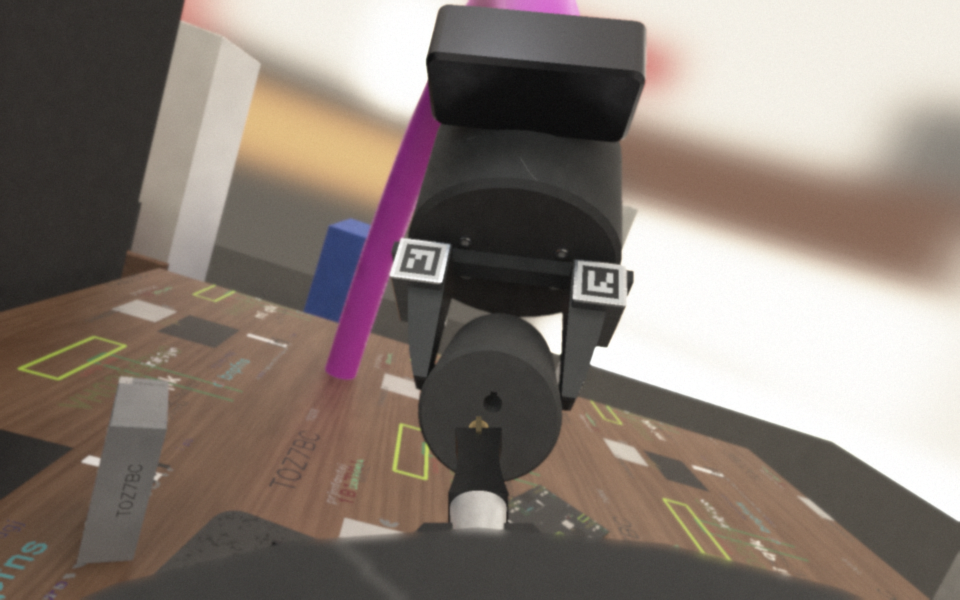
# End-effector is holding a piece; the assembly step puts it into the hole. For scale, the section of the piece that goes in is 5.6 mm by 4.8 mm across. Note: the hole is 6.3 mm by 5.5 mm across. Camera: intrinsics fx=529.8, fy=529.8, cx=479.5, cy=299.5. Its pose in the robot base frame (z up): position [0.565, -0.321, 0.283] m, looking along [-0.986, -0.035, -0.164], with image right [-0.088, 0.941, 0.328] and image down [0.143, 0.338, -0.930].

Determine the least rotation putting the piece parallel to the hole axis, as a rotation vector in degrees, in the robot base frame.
[0, 1, -5]
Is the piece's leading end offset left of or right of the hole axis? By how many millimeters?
Left, 2.1 mm
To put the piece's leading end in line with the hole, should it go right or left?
Right
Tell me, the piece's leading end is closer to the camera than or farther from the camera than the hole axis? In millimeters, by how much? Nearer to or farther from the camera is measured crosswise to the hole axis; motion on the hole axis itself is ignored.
Closer, 2.4 mm
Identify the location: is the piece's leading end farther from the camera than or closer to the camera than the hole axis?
Closer
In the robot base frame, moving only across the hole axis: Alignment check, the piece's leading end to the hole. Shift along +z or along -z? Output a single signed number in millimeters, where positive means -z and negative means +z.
2.0
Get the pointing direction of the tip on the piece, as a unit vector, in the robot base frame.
[-1.00, -0.09, -0.01]
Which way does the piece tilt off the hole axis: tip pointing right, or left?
Left
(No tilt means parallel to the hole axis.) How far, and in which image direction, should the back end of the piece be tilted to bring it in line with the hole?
5.2° to the left
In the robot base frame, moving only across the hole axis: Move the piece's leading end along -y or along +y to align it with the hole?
+y
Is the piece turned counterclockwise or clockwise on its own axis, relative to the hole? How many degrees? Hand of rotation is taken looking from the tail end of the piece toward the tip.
Counterclockwise, 6.2 degrees
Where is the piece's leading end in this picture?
[478, 429]
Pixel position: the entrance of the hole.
[492, 403]
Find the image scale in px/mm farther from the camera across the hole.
3.4
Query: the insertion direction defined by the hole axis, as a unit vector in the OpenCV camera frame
[0.09, -0.15, 0.98]
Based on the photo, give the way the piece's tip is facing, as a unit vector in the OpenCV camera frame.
[0.00, -0.16, 0.99]
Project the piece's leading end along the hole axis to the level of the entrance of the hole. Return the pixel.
[487, 394]
